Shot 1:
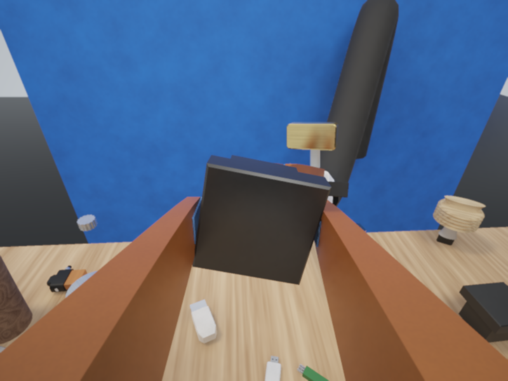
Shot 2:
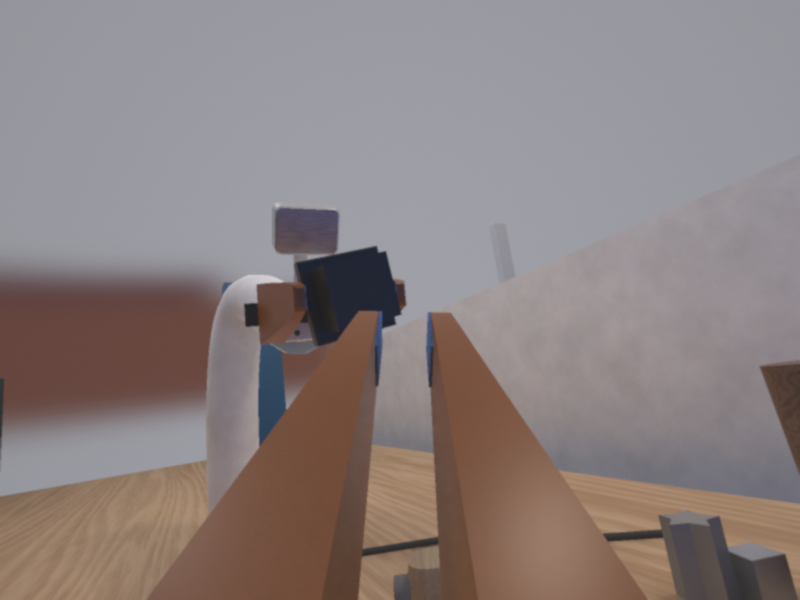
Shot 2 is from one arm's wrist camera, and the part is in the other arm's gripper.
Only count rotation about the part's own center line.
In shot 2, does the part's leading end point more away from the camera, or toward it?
Toward
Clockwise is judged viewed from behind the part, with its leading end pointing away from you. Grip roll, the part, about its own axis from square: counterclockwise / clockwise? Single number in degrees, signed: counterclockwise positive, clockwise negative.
-11
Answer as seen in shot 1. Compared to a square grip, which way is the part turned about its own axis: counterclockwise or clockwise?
Clockwise
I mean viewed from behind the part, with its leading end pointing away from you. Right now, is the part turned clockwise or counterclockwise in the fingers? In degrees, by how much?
11° clockwise
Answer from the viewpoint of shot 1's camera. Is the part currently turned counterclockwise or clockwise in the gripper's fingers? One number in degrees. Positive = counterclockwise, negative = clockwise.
-11
